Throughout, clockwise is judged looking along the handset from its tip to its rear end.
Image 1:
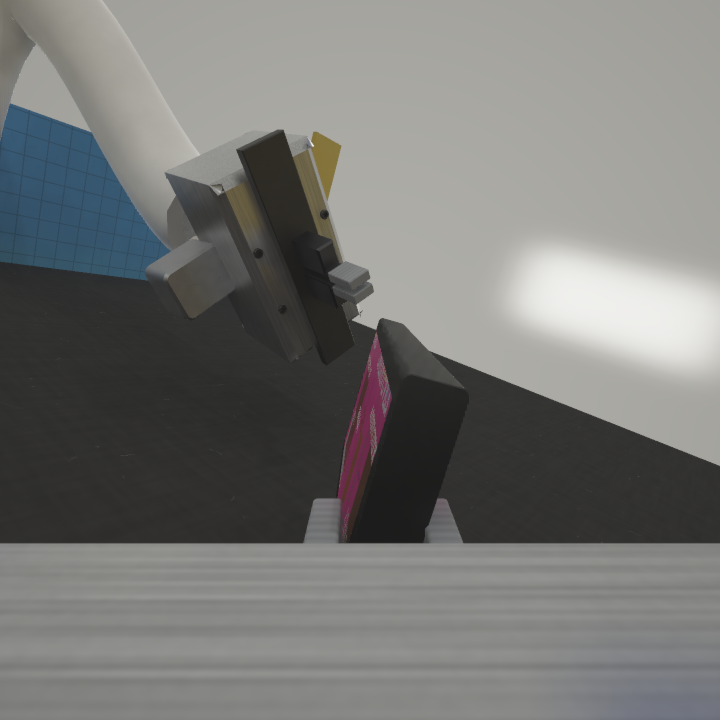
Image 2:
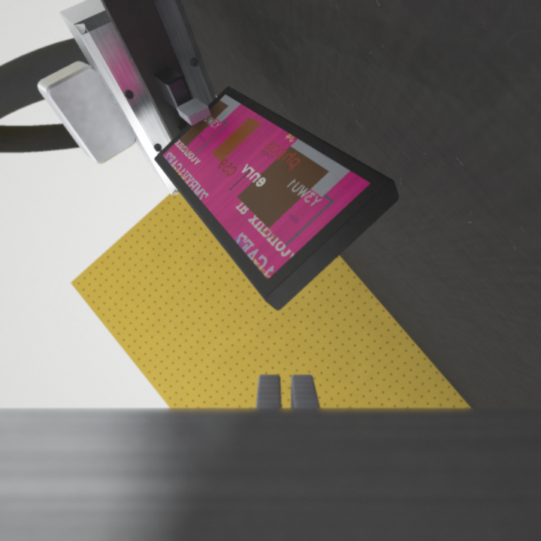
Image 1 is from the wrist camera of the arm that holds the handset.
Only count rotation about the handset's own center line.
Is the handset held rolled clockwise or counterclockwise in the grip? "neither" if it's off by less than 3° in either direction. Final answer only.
Counterclockwise
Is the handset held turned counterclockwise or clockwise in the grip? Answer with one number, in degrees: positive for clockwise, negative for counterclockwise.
-16
